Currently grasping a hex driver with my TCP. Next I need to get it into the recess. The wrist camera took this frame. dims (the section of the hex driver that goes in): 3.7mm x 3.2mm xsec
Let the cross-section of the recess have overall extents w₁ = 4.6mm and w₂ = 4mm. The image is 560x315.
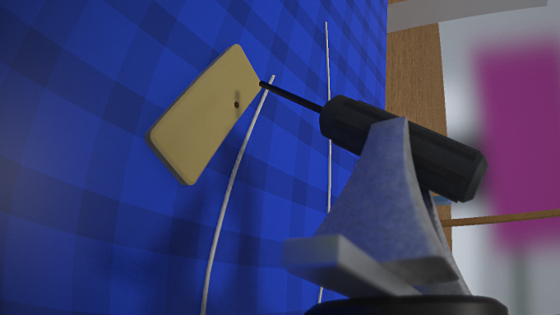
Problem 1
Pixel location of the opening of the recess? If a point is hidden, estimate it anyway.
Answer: x=236, y=104
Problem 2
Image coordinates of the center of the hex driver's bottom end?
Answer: x=260, y=83
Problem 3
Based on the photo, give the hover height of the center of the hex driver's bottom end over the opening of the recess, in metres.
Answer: 0.0197 m
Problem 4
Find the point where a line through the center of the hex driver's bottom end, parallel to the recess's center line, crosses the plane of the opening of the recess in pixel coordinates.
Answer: x=235, y=91
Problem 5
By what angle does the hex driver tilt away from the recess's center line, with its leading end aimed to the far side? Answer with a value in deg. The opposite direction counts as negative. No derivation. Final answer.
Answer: 12
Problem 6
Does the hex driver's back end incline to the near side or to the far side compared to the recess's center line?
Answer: Near side
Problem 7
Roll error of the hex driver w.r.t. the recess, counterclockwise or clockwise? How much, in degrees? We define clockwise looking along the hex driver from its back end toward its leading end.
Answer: Can't tell exactly from this view: somewhere between 31° clockwise and 22° counterclockwise. A closer look or another angle would help.
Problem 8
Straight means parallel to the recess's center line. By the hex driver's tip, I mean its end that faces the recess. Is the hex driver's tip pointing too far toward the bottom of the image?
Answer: No
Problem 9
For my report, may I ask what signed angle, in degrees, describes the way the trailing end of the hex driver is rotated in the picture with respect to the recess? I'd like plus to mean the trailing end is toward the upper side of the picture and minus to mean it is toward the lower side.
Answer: -28°
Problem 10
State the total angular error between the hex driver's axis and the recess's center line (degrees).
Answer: 30°
